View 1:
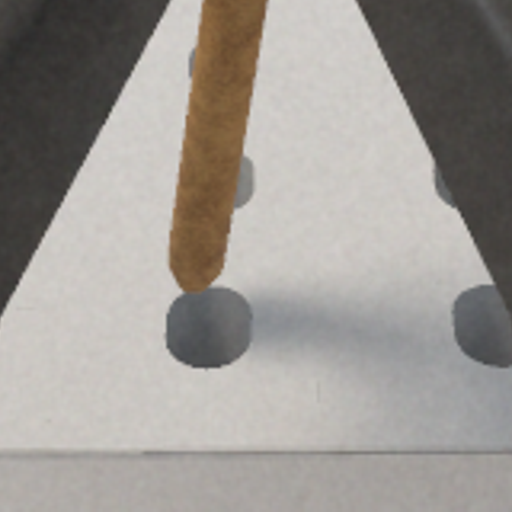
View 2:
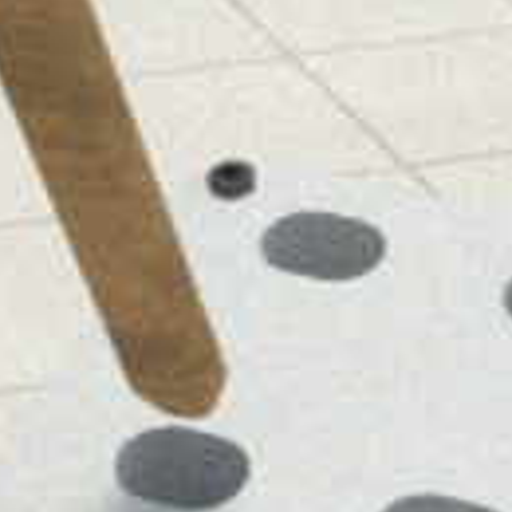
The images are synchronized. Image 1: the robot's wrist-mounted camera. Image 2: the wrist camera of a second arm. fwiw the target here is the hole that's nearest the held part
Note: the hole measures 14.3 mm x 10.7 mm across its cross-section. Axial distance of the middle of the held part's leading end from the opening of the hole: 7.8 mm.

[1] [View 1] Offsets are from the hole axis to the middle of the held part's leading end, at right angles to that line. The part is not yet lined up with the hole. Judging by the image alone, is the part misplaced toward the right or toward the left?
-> Toward the left
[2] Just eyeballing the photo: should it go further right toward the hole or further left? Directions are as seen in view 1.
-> It should go further right.
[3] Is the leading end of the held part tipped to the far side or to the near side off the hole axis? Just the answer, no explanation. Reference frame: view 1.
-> Far side
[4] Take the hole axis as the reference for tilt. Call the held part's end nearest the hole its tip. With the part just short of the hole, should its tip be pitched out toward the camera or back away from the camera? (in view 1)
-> Out toward the camera
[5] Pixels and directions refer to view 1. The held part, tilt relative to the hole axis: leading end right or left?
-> Left
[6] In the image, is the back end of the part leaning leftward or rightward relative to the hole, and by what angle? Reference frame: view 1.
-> Rightward, 7°
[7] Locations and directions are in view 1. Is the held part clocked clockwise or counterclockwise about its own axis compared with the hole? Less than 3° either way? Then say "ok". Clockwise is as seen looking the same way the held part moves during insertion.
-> ok
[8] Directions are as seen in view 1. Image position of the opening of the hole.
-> (209, 325)
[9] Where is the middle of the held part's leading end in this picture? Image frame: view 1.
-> (193, 273)
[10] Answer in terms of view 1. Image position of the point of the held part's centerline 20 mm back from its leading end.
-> (211, 155)
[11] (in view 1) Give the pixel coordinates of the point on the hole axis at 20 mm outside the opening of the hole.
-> (205, 197)
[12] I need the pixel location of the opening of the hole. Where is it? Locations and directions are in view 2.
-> (181, 467)
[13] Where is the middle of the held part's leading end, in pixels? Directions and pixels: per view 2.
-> (187, 402)
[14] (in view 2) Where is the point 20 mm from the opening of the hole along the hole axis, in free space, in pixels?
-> (160, 320)
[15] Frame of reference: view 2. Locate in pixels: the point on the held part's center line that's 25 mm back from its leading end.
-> (117, 226)
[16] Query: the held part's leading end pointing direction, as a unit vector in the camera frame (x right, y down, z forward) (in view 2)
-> [0.29, 0.58, 0.76]
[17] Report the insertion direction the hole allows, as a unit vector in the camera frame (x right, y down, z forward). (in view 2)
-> [0.13, 0.66, 0.74]
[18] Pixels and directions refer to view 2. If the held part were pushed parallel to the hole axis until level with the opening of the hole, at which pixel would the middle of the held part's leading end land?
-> (195, 456)
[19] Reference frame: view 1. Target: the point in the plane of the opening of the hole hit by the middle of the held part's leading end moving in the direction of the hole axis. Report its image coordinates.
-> (194, 321)
